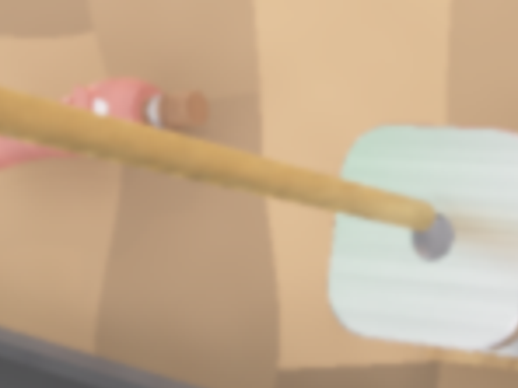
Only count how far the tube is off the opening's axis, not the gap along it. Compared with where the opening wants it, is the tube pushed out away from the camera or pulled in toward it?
Pushed out

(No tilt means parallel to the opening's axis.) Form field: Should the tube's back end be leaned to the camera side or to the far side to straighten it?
The back end should be leaned 4° to the far side.

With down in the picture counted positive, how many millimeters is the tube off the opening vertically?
-2.3 mm

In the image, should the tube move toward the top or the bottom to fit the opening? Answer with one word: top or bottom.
bottom
